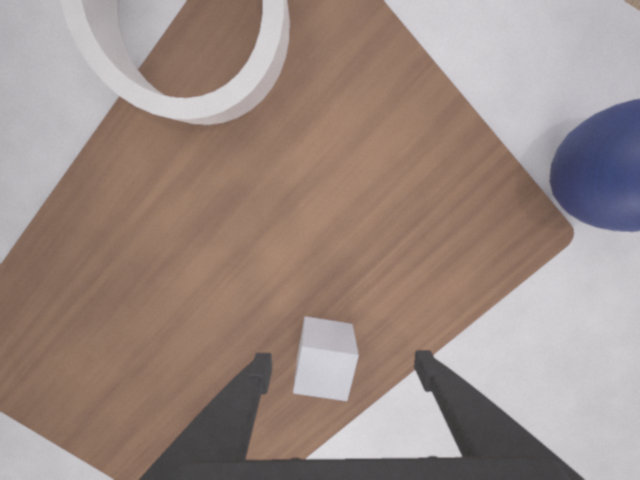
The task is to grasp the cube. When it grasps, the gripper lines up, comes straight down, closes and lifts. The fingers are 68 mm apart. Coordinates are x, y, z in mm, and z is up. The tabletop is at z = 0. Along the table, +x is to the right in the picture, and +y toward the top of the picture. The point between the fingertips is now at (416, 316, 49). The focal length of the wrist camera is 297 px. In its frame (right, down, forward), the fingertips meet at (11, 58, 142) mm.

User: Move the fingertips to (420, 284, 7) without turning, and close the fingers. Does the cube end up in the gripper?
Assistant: Yes.

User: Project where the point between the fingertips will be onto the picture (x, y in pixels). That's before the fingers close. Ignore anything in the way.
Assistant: (343, 358)

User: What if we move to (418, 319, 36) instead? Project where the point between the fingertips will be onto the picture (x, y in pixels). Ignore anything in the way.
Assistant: (346, 339)
